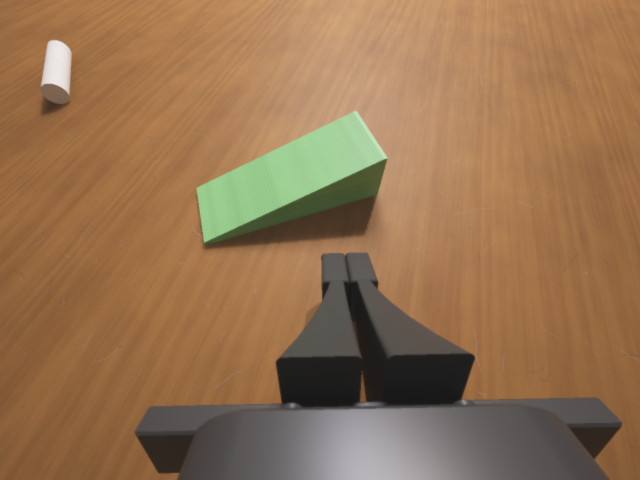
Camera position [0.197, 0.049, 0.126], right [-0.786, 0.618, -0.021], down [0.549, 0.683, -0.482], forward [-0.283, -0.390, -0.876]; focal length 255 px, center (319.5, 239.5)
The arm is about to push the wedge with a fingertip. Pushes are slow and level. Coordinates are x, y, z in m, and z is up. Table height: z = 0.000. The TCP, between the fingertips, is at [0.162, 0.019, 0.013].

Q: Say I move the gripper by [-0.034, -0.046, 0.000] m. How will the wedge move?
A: It slides, and turns counterclockwise by about 15° (seen from above).
